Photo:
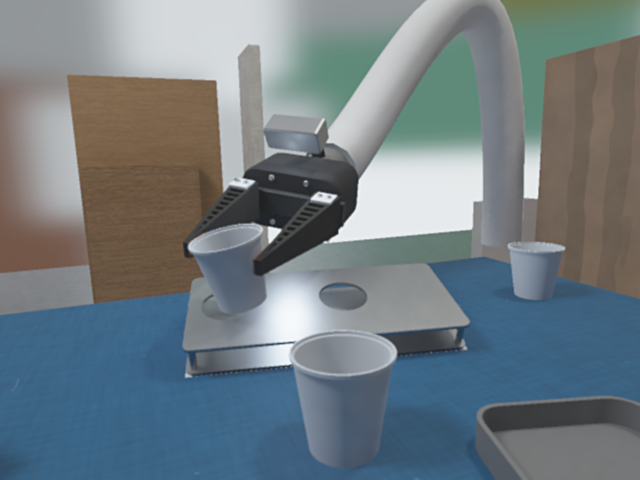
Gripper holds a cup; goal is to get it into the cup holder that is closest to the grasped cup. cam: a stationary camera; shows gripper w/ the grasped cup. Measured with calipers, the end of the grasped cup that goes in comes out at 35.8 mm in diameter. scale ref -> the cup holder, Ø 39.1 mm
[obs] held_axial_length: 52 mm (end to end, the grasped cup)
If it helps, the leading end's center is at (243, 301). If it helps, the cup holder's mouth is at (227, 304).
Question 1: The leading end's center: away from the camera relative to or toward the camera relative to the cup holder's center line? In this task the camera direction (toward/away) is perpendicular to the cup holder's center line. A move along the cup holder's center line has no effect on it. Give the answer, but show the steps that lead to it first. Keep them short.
Leading end at (243, 301), cup holder at (227, 304)
Gap along the axis ≈ 8.1 mm
Pushed straight in, it lands at (244, 310)
Its miss has a component of 7.1 px toward the camera
Scale that way ≈ 0.78 px/mm
Offset = 7.1 / 0.78 = 9.1 mm
So: Toward
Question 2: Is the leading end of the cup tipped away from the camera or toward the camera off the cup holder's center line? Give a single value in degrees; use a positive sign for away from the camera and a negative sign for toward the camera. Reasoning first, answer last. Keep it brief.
If it were straight, the cup would be seen about 55° from end-on
It's seen about 65° from end-on
Its tail end leans 65 - 55 = 10° away from the camera, so its leading end points toward the camera
So: -10
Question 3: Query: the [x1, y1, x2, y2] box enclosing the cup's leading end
[219, 289, 266, 313]
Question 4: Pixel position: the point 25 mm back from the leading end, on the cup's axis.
(235, 271)
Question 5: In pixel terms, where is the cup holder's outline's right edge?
(252, 302)
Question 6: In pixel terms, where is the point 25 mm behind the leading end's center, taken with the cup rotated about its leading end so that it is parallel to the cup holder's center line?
(241, 272)
